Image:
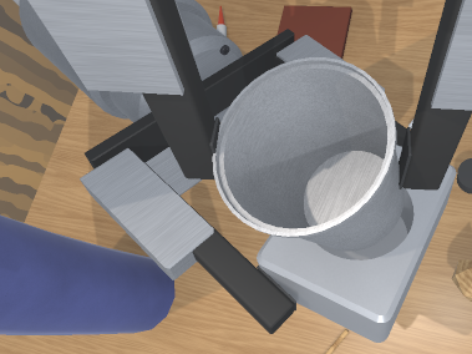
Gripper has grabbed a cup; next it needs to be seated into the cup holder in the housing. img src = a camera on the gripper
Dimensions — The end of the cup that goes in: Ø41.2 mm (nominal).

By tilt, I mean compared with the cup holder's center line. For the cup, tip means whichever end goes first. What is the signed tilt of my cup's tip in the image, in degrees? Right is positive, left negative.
15°
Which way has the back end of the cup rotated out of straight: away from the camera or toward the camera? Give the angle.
Toward the camera, 17°
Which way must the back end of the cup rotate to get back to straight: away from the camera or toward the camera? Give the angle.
Away from the camera, 17°
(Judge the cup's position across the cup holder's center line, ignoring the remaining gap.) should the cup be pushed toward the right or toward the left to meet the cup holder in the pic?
toward the right
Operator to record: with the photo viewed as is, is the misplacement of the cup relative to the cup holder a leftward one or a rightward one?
Leftward
